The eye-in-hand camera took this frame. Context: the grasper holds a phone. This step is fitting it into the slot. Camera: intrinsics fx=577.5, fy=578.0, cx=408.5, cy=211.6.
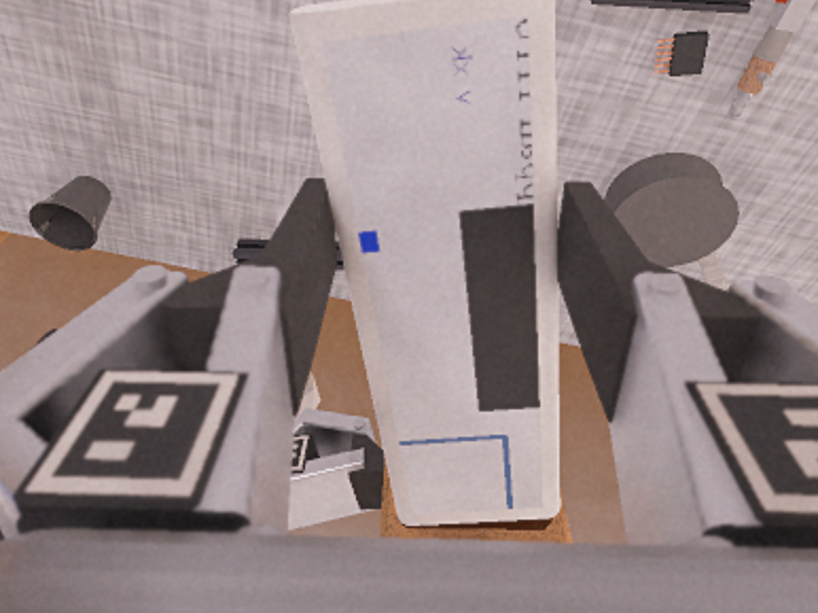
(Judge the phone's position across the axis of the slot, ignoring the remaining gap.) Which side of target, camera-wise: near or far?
Near.
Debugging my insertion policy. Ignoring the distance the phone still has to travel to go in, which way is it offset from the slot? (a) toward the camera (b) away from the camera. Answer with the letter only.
a
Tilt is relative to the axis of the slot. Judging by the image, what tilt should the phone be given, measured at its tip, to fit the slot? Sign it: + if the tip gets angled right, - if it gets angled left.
-7.3°
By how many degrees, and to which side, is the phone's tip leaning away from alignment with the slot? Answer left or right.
7.3 degrees, right
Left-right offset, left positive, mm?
-1.1 mm
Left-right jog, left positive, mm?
1.1 mm
